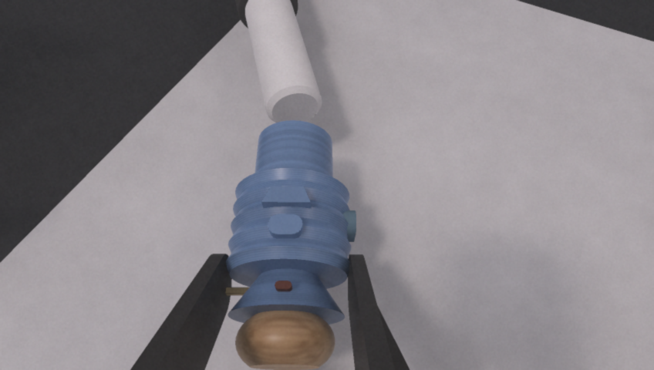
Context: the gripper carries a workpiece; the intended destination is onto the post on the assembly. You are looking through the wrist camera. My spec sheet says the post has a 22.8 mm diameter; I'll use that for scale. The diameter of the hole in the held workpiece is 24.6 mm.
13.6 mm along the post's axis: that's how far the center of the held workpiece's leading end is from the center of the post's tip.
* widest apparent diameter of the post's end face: 47 px
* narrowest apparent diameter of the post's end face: 31 px
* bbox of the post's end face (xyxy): [272, 93, 318, 125]
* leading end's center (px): (295, 143)
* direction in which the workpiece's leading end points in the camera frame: [0.00, -0.87, 0.50]
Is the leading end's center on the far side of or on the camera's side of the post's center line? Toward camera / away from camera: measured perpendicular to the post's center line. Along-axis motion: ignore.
far side
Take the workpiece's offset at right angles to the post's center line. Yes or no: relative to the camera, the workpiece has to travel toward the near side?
Yes
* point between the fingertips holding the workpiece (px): (289, 271)
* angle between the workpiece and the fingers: 44.4 deg
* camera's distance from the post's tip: 15.6 cm
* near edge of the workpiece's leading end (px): (289, 119)
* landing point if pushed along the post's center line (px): (288, 117)
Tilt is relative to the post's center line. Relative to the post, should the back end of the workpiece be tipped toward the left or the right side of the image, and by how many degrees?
Toward the right side, 13.7 degrees
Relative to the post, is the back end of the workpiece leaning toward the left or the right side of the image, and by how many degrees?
Toward the left side, 13.7 degrees
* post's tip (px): (295, 110)
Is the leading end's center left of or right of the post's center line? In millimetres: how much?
left, 3 mm
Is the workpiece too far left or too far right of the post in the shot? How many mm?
Left, 3 mm
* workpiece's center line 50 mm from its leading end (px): (289, 269)
